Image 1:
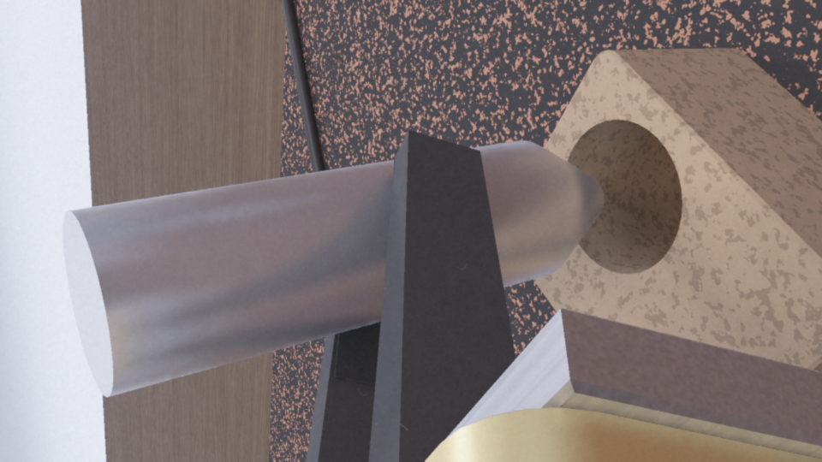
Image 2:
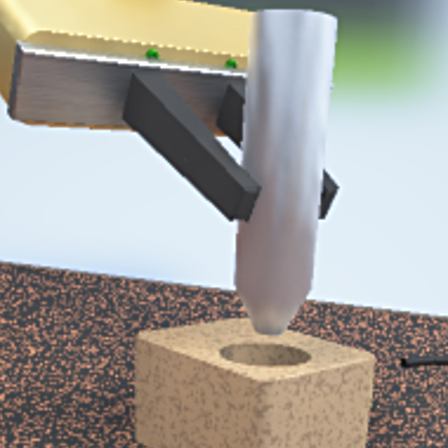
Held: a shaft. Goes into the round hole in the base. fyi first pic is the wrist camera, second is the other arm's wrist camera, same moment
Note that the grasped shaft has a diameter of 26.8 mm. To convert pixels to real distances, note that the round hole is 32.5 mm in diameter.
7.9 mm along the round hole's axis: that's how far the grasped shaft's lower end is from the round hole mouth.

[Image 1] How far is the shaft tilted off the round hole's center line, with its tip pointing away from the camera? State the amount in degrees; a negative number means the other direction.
-1.4
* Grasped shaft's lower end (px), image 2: [268, 332]
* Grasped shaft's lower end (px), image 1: [586, 196]
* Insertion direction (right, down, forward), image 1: [0.83, -0.13, 0.54]
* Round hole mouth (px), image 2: [265, 354]
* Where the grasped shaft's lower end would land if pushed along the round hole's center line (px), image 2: [267, 355]
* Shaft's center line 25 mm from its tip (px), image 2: [274, 259]
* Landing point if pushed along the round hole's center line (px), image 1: [613, 192]

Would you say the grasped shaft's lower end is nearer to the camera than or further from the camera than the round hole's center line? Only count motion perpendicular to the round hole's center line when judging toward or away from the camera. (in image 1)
Further
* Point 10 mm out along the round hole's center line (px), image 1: [583, 202]
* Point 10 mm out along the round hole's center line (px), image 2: [266, 326]
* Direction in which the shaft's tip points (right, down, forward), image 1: [0.84, -0.18, 0.52]
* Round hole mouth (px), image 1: [617, 197]
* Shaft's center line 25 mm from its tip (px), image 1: [490, 217]

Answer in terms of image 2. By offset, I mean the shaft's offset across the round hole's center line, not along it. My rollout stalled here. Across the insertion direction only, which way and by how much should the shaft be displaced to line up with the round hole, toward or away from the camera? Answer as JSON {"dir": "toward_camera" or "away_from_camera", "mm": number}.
{"dir": "away_from_camera", "mm": 1.1}
